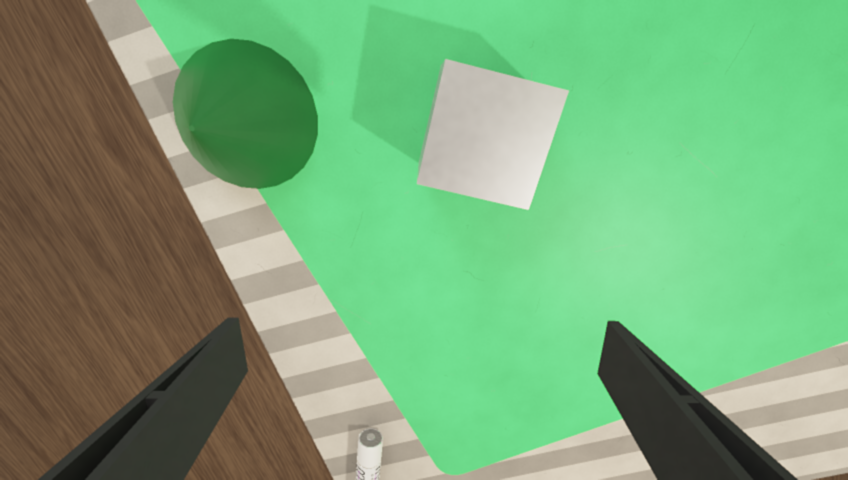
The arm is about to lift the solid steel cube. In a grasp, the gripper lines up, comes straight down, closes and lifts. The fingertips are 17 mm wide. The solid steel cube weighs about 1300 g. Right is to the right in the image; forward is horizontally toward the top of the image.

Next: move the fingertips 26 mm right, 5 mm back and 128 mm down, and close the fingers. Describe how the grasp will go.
The fingers miss it, and close on air.
